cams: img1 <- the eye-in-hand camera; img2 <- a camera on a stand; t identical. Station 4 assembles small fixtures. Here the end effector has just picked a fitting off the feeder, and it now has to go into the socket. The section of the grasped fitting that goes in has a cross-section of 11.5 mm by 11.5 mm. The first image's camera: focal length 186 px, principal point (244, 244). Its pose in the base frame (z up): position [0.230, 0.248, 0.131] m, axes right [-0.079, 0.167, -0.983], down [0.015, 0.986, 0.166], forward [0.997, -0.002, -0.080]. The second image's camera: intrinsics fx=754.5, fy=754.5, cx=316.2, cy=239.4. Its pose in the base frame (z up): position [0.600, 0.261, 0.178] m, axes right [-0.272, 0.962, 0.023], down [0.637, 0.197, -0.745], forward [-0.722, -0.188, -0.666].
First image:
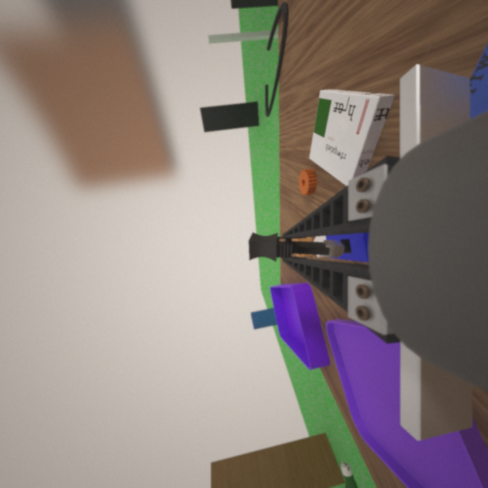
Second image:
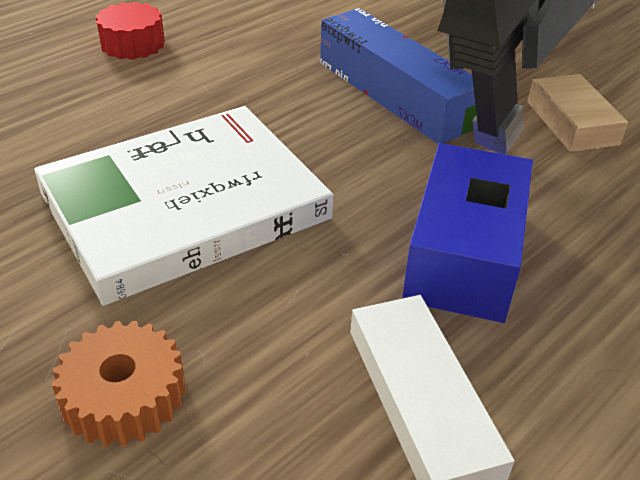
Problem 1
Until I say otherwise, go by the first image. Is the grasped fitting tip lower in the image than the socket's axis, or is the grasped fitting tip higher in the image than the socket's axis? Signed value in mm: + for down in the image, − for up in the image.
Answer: 2.1

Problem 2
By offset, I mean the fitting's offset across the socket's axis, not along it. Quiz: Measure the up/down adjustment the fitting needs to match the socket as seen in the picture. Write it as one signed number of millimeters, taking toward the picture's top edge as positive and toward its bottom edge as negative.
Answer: +2.1 mm

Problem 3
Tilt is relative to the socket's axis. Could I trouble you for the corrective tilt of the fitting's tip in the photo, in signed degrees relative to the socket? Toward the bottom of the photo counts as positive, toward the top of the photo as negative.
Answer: -13°

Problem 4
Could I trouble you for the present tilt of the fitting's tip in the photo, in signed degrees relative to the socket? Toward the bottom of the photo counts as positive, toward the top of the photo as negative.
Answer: +13°

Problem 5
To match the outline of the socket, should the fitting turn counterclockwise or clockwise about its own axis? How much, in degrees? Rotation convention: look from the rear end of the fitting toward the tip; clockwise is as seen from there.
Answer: Counterclockwise, 22°

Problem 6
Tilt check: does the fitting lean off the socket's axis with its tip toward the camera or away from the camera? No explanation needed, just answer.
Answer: Toward

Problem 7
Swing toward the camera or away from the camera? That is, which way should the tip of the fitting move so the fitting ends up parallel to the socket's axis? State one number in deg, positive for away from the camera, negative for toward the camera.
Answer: 15

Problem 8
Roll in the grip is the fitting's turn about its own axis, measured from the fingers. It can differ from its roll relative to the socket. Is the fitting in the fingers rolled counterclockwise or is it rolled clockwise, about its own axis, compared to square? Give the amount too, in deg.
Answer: Clockwise, 23°

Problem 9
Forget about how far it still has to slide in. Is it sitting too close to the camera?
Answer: Yes

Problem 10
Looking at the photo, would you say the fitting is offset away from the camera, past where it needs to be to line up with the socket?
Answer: No
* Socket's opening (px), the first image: (345, 246)
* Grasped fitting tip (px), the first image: (342, 249)
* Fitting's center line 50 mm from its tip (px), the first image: (283, 246)
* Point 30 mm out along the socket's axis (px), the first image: (314, 251)
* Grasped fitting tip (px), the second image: (500, 144)
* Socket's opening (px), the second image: (488, 192)
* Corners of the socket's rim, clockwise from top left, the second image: (470, 177), (509, 184), (506, 208), (466, 200)
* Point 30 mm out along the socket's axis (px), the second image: (505, 115)
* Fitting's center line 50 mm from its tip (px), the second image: (490, 26)
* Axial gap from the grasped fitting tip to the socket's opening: 11.1 mm
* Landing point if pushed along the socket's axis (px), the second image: (494, 171)
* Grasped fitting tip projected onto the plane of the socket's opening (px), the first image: (355, 246)

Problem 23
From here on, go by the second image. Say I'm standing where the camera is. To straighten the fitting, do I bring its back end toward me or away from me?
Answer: Away

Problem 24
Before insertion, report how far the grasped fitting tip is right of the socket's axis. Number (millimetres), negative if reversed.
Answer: 0.4
